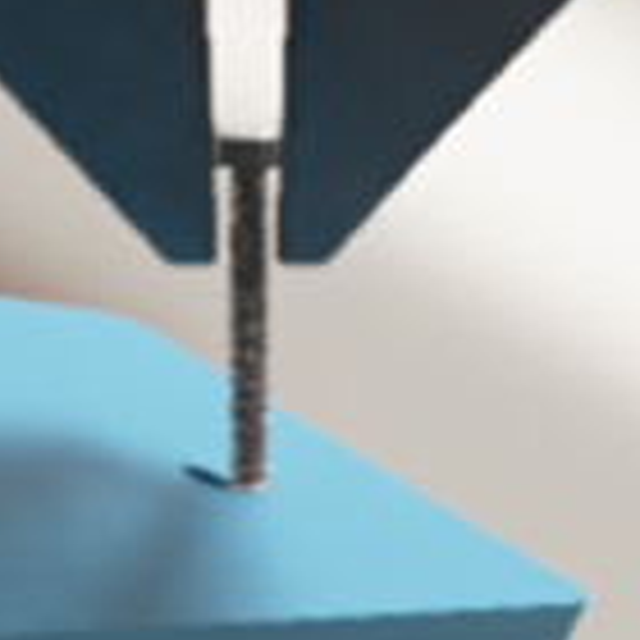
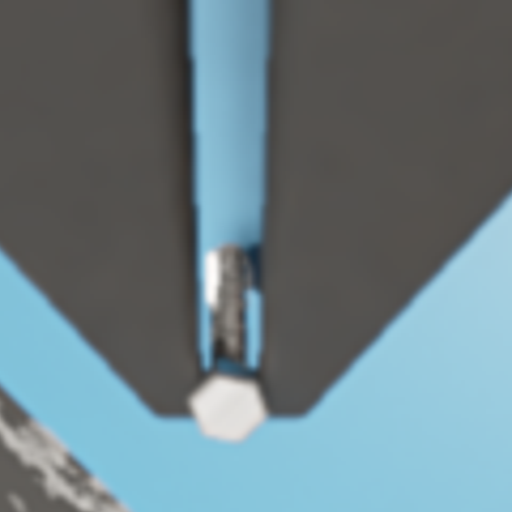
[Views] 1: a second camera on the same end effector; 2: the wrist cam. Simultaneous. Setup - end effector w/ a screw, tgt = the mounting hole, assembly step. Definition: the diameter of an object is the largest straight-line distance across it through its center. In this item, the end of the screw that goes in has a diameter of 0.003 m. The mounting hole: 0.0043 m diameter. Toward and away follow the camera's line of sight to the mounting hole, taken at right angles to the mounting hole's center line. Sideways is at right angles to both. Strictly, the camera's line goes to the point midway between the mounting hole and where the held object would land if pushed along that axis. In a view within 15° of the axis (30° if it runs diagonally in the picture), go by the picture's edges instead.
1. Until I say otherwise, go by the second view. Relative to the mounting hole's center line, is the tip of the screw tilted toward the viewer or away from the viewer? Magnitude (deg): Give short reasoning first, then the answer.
Tip at x=229, y=259
20 mm back along its center line: x=229, y=384
If it were straight, that would be at x=123, y=378
The difference has a component of 56.0 px toward the viewer
At about 11.89 px/mm, that's 56.0 / 11.89 = 4.7 mm
Its back end leans asin(4.7 / 20) = 14° that way, so its tip points away from the viewer
So: 14° away

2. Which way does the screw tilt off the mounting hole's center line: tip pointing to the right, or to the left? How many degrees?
16° left
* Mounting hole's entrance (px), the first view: x=210, y=478
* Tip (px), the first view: x=248, y=485
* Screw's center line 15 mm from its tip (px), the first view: x=248, y=264
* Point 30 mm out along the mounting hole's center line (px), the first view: x=380, y=47
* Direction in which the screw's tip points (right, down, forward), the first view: [0.00, 0.91, 0.42]
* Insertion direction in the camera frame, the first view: [-0.37, 0.85, 0.38]
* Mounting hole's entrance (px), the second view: x=263, y=269
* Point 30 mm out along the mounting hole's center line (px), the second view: x=101, y=458
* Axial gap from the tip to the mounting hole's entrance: 0.6 mm
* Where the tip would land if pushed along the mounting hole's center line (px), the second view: x=232, y=256
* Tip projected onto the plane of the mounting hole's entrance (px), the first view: x=244, y=494

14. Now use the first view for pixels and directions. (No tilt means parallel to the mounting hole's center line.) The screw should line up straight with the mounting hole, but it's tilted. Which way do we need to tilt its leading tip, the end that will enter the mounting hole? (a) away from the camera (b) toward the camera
b

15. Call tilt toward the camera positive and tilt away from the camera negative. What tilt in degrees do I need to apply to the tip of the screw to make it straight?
+3°

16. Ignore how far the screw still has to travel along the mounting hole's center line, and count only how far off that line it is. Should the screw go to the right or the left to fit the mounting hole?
It should go to the left.

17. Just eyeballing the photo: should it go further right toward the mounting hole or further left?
It should go further left.

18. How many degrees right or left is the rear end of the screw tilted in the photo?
21° left.
